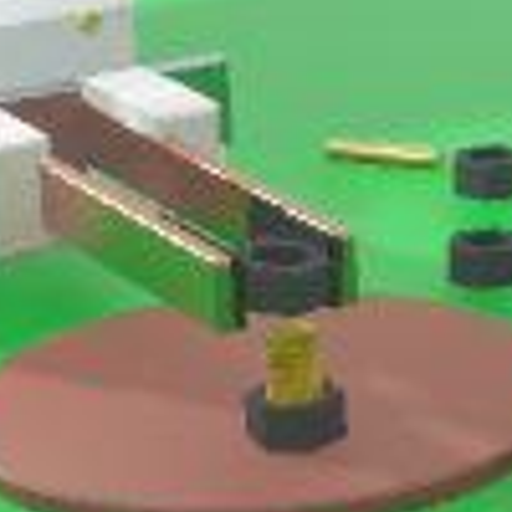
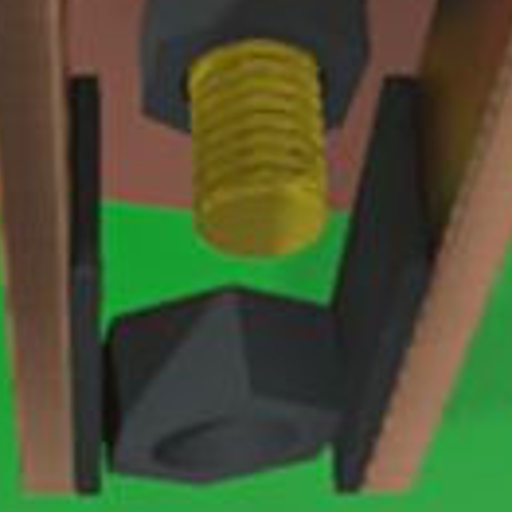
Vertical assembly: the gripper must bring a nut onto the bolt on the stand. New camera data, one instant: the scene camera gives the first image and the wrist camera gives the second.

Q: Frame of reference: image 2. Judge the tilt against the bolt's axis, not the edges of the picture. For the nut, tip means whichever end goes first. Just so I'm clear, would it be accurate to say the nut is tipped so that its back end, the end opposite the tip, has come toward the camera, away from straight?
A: No

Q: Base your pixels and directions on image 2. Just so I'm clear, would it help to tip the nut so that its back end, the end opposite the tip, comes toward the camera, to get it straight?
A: Yes

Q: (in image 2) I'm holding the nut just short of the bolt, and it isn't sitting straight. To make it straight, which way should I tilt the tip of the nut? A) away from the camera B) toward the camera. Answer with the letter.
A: A

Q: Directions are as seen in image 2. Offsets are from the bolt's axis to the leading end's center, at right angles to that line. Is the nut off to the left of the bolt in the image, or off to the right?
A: It's off to the left.

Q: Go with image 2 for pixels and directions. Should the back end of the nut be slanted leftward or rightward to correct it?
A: It should be slanted leftward.

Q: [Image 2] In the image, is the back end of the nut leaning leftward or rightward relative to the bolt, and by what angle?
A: Rightward, 5°

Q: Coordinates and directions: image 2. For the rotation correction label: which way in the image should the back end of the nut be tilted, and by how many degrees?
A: Left, 5°

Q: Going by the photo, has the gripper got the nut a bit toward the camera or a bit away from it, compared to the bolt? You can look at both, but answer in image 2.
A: A bit away from the camera, 3 mm.

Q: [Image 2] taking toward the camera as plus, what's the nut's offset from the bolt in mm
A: -3 mm

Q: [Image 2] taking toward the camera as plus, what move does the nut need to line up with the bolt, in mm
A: +3 mm
